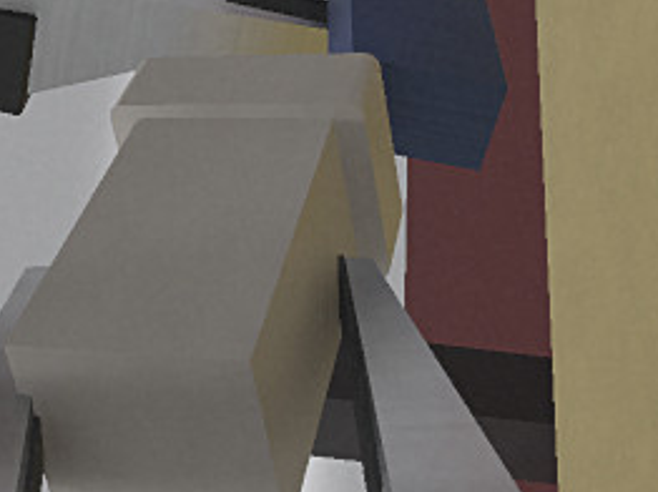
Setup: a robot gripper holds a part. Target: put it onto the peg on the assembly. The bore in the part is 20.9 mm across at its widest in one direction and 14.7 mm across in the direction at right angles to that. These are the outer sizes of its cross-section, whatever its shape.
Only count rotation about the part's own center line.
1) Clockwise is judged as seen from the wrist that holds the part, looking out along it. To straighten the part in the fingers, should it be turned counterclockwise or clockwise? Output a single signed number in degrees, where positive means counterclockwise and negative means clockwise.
-10.7
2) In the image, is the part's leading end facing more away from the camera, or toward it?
away
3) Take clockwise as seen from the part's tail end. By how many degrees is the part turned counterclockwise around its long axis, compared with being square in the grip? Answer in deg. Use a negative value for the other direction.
10.7
